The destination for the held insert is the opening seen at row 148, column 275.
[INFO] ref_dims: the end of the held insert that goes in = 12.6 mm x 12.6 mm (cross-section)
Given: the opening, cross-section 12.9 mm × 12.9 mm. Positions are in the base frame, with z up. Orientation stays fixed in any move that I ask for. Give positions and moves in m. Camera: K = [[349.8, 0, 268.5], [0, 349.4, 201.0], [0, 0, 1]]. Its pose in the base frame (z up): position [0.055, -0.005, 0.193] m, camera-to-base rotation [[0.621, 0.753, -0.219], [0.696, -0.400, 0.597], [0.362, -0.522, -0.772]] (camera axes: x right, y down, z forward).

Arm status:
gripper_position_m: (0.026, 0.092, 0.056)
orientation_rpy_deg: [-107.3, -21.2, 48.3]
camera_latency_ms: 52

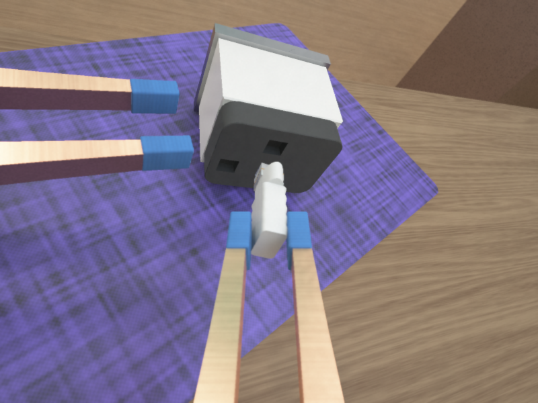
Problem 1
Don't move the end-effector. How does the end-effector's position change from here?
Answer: (0.000, 0.000, 0.000)
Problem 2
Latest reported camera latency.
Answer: 52 ms
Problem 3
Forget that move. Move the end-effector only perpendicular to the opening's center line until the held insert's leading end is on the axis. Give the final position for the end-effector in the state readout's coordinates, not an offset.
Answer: (0.033, 0.102, 0.045)
